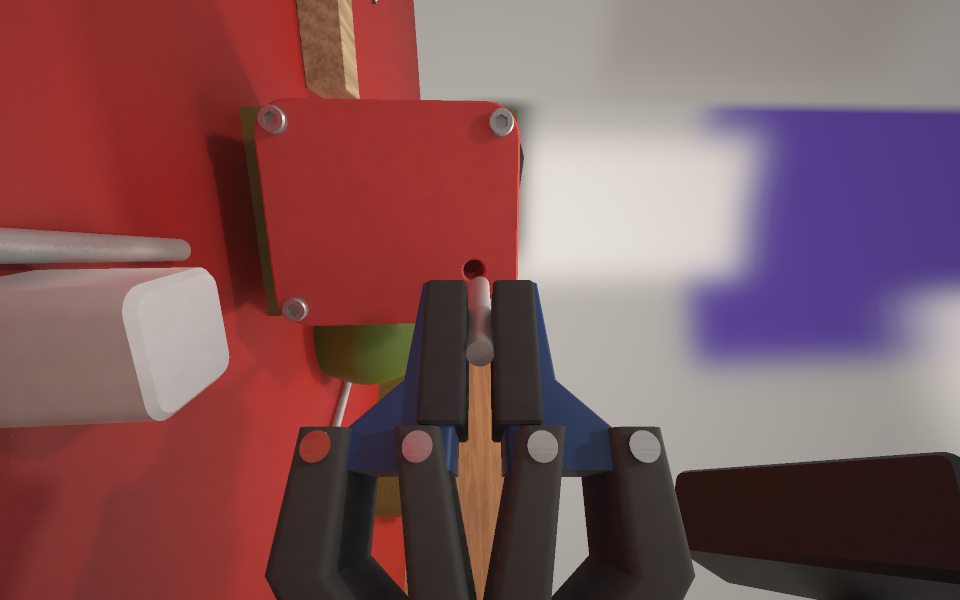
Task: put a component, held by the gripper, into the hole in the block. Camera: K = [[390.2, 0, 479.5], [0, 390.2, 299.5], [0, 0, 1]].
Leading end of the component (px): [479, 285]
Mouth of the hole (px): [473, 270]
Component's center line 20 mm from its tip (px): [479, 314]
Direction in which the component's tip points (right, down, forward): [0.00, -0.34, 0.94]
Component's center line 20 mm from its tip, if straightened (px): [487, 303]
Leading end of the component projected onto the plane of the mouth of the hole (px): [477, 278]
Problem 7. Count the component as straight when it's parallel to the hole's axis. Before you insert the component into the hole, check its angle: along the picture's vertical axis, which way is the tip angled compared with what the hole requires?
Up
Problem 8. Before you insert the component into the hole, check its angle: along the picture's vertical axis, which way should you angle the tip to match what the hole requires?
Down
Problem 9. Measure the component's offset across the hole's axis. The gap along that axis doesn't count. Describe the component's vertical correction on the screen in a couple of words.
Move it up
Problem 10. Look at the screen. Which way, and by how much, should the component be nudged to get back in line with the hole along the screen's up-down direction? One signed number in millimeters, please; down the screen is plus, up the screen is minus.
-2.3 mm
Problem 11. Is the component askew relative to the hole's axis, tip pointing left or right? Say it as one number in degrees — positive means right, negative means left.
5
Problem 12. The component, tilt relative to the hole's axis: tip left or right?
Right
